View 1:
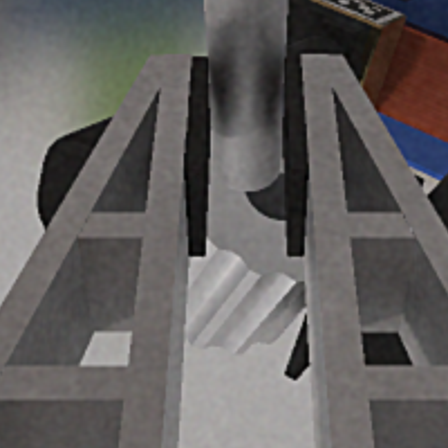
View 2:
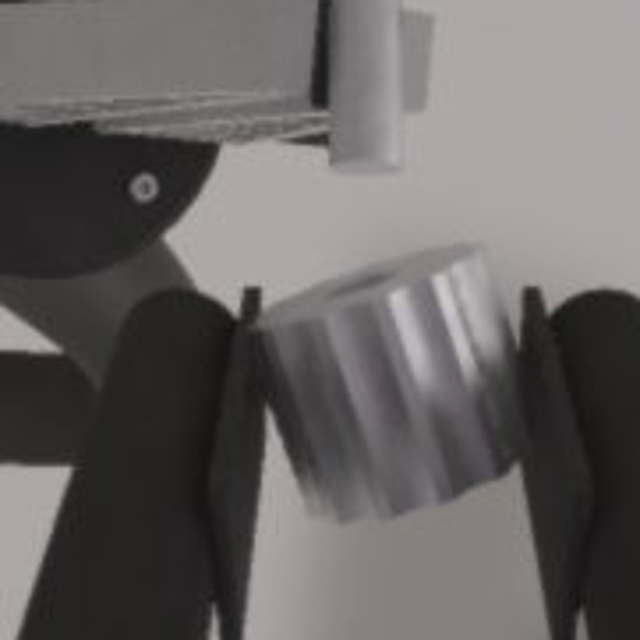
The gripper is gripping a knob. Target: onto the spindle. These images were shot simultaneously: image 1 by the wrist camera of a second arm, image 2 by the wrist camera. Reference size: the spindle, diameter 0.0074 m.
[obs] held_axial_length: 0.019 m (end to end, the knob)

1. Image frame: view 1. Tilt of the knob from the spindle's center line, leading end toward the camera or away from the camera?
Away
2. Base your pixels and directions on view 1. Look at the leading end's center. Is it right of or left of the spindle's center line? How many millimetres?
Right, 3 mm
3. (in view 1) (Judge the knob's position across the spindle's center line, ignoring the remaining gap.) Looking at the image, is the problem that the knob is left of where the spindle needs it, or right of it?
It's right of it.
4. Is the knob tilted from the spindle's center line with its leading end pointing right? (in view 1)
Yes
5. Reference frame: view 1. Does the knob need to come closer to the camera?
Yes.
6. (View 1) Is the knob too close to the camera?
No.
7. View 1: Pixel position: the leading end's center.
[273, 193]
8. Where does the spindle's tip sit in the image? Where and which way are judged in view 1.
[247, 163]
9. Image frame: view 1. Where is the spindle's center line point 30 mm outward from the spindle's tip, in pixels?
[248, 298]
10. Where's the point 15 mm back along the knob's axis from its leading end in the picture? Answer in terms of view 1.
[227, 256]
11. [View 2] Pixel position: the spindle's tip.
[365, 168]
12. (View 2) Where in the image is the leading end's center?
[361, 284]
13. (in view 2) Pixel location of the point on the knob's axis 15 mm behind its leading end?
[411, 431]
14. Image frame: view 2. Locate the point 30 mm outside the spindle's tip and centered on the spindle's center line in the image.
[365, 473]
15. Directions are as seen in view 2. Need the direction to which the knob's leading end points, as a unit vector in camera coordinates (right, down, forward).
[-0.32, -0.94, -0.15]
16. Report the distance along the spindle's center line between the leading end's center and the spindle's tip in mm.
12 mm
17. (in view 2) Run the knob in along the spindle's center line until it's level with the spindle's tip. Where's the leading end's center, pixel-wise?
[361, 157]
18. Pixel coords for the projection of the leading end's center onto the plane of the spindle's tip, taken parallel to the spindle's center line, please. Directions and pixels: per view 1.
[275, 130]
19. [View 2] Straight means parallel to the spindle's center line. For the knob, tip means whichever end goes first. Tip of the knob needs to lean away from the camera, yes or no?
Yes
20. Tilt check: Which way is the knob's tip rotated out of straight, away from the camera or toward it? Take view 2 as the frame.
The tip is rotated 14° toward the camera.
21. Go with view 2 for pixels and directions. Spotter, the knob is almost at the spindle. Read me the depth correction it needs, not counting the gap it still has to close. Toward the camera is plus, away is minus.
-5 mm
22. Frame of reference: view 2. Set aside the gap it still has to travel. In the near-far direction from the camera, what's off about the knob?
It's too near the camera.
